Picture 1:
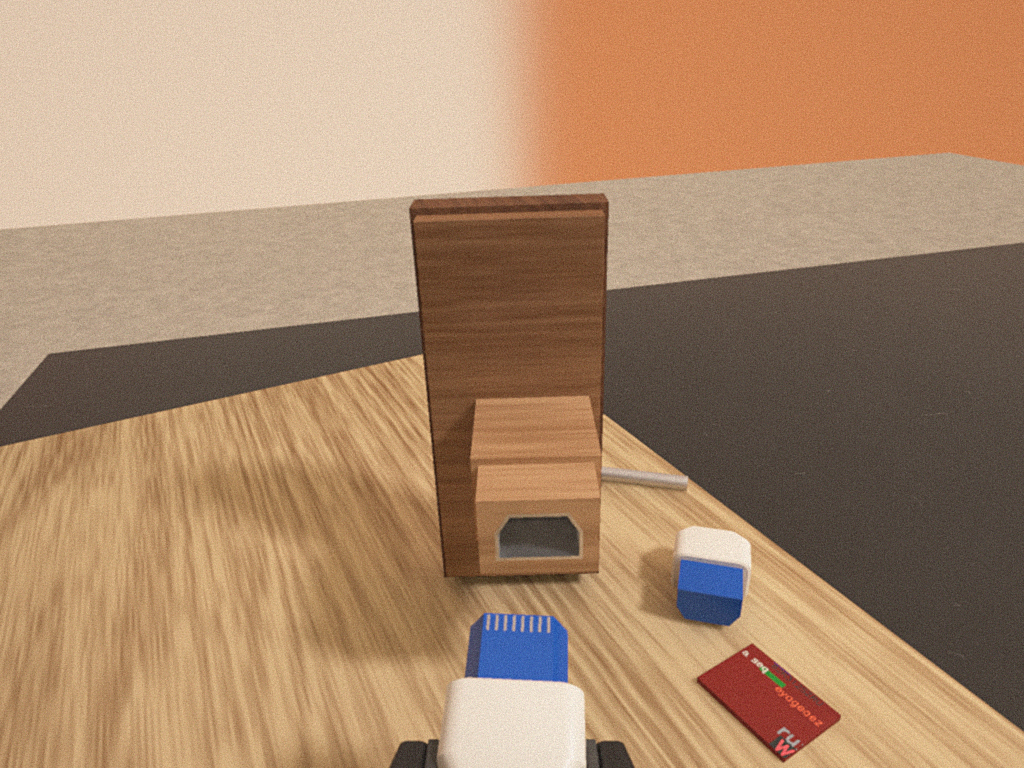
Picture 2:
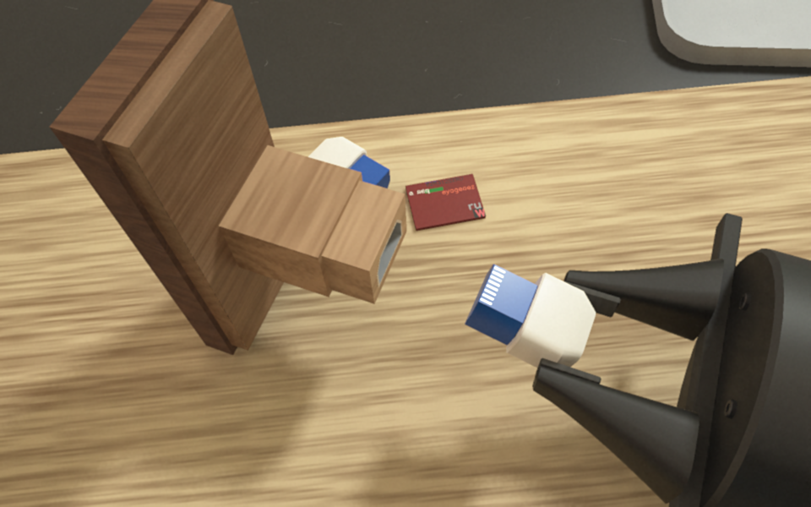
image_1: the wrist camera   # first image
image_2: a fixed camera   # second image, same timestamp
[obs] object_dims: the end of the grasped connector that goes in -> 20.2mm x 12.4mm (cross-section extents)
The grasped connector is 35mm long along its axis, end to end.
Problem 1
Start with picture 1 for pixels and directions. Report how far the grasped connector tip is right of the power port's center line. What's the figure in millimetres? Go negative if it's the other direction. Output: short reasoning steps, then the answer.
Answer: Tip at (518, 631), power port at (538, 537)
Gap along the axis ≈ 33.0 mm
Pushed straight in, it lands at (517, 531)
Its miss has a component of 20.9 px left
Scale that way ≈ 3.98 px/mm
Offset = 20.9 / 3.98 = 5.3 mm
Answer: -5.3
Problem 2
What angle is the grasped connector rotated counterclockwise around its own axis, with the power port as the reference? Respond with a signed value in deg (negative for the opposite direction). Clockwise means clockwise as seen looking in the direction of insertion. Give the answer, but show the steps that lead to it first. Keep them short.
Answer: Across its tip, its midline runs from (470, 628) to (567, 633)
Matched to the power port, that would run from (470, 629) to (567, 632)
So it's rolled about 2° clockwise
Answer: -2
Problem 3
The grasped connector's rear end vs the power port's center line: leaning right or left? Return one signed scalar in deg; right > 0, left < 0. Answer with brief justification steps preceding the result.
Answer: Tip at (518, 631)
20 mm back along its center line: (513, 726)
If it were straight, that would be at (519, 713)
The difference has a component of 6.9 px left
At about 5.4 px/mm, that's 6.9 / 5.4 = 1.3 mm
Its rear end leans asin(1.3 / 20) = 4° that way, so its tip points right
Answer: -4
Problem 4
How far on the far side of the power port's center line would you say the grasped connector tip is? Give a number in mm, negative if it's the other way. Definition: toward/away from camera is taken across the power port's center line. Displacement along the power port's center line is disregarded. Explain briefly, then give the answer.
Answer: Picture 1: tip at (518, 631), power port at (538, 537)
Picture 2: tip at (480, 290), power port at (389, 249)
Let g be the gap along the axis, d the offset away from picture 1's camera, and s the offset to the right in picture 1
s ≈ -5.2 mm
In picture 1 it looks 18.9 mm out along the axis: 0.62 g + 0.78 d + 0.02 s = 18.9
In picture 2 it looks 31.2 mm out along the axis: 0.97 g + 0.2 d + 0.11 s = 31.2
Solving: g = 33.2 mm, d = -2.0 mm
Answer: -2.0
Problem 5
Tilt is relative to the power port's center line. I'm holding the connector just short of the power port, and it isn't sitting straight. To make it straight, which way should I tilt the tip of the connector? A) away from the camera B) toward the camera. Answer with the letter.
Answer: A
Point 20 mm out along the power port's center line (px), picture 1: (541, 593)
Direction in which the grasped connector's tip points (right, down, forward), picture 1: [0.06, -0.62, 0.78]
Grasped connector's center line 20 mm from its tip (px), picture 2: (538, 318)
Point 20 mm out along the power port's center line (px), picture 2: (446, 267)
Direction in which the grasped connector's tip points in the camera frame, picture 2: [-0.90, -0.44, 0.05]
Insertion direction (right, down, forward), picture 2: [-0.93, -0.29, 0.20]
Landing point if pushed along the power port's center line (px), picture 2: (383, 259)
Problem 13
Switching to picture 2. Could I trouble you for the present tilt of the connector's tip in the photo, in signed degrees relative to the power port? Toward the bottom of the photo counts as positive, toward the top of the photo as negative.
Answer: -9°
